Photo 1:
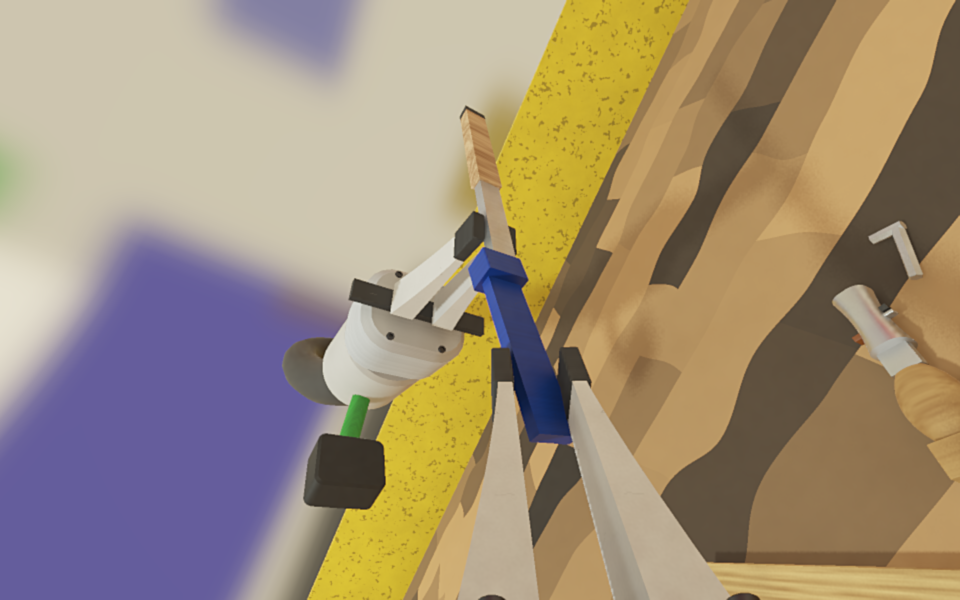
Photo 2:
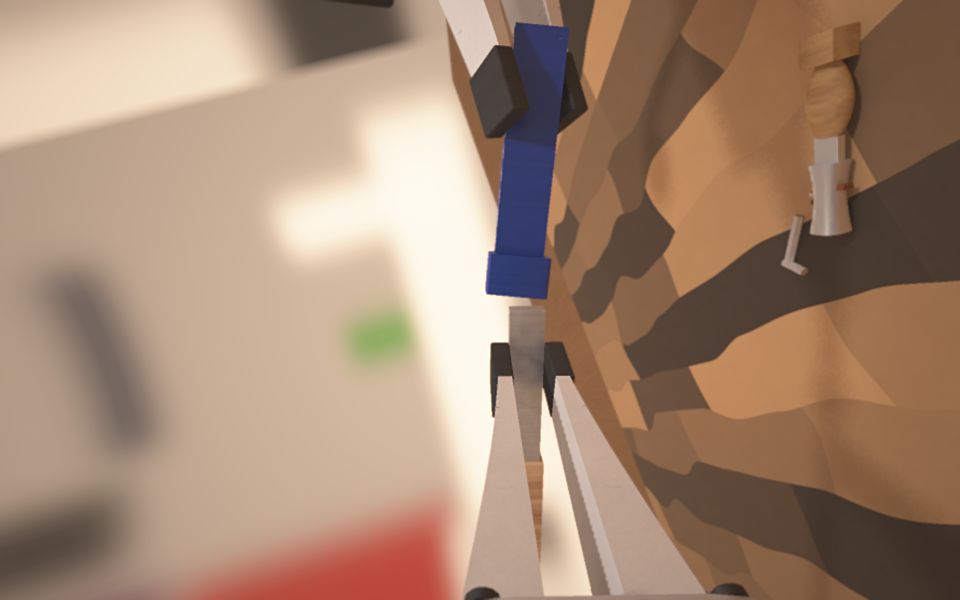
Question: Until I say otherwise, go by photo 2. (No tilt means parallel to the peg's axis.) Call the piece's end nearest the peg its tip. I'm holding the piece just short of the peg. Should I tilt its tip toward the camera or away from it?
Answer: Away from the camera.
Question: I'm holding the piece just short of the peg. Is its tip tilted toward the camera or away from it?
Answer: Toward the camera.
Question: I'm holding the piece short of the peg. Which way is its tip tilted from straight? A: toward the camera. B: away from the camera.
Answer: A
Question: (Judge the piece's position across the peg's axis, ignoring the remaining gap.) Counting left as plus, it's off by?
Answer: 4.2 mm
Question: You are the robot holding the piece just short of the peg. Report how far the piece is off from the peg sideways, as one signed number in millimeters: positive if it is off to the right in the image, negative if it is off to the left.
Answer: -4.2 mm
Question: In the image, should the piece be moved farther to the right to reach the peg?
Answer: Yes
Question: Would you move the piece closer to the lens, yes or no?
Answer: No
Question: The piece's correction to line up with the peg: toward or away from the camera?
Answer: Away
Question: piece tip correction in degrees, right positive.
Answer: 5
